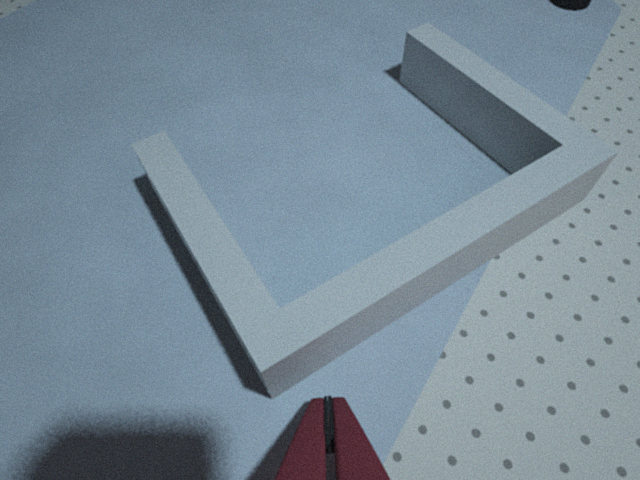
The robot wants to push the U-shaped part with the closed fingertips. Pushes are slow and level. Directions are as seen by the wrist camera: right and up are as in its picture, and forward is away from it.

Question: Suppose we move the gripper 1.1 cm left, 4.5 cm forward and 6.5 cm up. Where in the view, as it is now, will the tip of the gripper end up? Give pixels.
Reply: (301, 223)

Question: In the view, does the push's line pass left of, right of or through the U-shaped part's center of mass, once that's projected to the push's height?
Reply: Left of it

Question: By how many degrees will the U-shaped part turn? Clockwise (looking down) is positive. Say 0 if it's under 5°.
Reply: 25

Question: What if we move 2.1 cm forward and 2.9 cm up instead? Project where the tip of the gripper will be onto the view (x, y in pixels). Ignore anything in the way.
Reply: (327, 311)

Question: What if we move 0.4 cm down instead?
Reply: (328, 417)
